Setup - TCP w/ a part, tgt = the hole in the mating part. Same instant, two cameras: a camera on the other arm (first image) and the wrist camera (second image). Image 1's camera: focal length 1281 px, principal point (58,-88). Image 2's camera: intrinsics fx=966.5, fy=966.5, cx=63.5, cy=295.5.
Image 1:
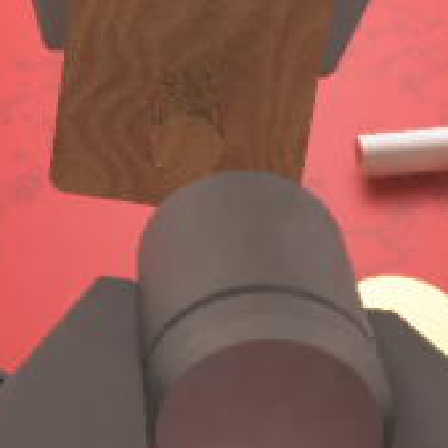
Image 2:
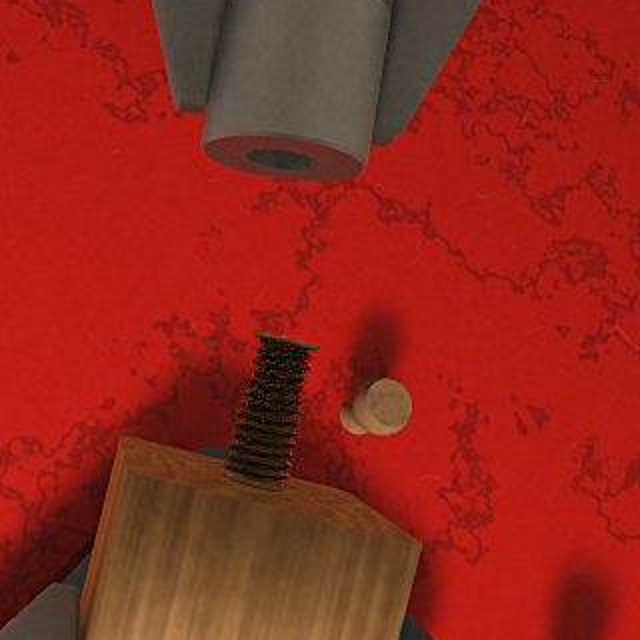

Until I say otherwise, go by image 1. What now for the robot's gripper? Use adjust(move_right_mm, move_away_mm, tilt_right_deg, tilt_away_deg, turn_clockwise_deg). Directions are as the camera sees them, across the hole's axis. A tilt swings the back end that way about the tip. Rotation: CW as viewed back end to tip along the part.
adjust(4.0, 1.1, -2, -5, 0)
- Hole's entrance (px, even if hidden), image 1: (240,261)
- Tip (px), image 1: (186,149)
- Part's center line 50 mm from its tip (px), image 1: (187,15)
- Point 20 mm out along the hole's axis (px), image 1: (224,159)
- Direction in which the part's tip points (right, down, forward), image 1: [-0.10, 0.22, -0.97]
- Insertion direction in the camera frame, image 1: [-0.04, 0.30, -0.95]
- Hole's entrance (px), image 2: (281,160)
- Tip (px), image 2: (287,338)
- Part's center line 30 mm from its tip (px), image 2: (227,584)
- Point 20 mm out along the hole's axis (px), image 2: (254,322)
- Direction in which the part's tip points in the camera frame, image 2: [0.24, -0.97, 0.01]
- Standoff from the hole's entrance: 21 mm
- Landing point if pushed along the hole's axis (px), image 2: (316,165)
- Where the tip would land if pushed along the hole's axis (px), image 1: (197,255)
